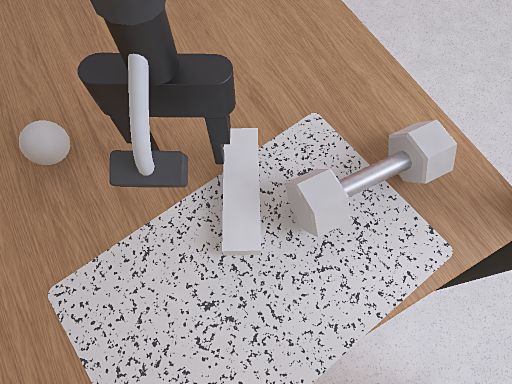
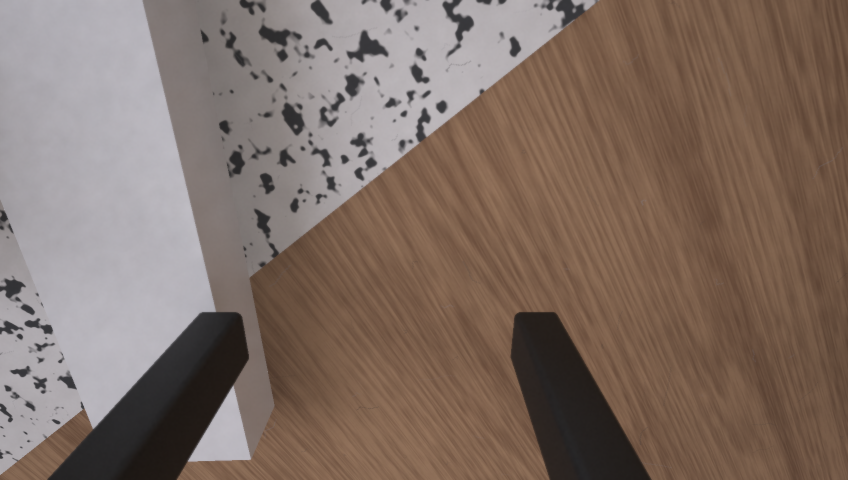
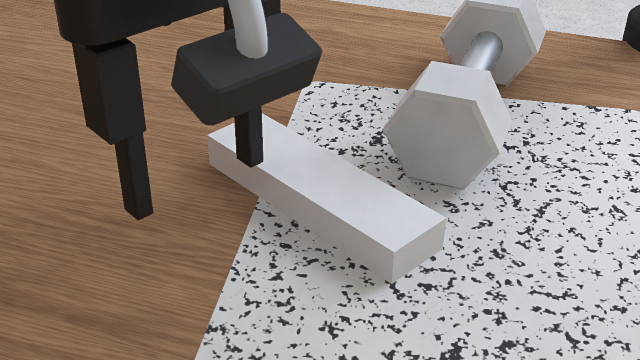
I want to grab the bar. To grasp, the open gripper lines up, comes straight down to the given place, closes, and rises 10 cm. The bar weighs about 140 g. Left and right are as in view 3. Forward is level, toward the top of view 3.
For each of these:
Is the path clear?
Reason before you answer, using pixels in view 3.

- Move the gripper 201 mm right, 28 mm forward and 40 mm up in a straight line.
Path of the gripper's tip: (197, 186) to (543, 104)
Height above the table: 27 mm to 67 mm
After 99 mm, a finger hits the dumbbell at (407, 114).
Answer: No.
